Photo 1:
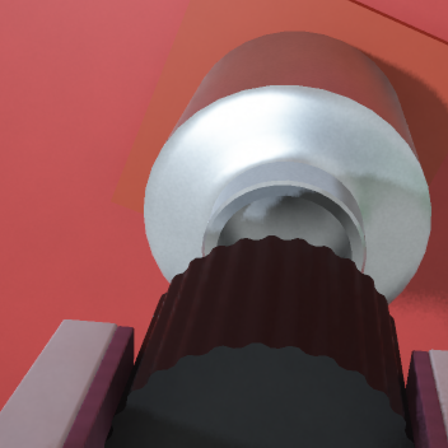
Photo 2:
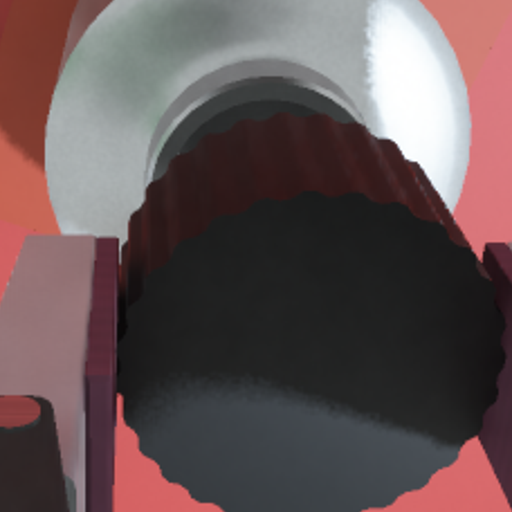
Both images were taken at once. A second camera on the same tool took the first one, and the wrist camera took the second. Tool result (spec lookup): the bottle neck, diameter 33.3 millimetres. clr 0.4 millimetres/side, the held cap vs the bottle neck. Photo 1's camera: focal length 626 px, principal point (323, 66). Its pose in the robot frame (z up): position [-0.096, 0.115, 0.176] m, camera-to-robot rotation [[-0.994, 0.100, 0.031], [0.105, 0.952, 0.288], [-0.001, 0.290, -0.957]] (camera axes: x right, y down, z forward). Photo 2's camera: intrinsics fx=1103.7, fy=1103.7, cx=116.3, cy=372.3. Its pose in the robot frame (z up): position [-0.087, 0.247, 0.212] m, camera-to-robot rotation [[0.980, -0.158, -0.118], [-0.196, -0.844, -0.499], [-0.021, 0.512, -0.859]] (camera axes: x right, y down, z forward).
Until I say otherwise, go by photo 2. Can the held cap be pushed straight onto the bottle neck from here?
Yes. It's lined up and straight, so slide it straight on.
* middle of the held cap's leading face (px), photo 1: (274, 343)
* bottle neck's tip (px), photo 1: (283, 256)
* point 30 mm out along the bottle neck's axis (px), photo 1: (272, 369)
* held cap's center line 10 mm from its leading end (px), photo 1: (269, 391)
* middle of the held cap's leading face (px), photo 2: (284, 273)
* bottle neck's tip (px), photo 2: (264, 195)
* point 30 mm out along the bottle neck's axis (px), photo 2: (288, 291)
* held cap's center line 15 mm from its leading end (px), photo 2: (299, 333)
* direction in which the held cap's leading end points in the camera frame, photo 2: [0.02, -0.52, 0.86]
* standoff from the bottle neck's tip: 24.7 mm
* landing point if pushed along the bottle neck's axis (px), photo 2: (264, 196)
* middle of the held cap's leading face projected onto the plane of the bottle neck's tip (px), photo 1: (283, 255)
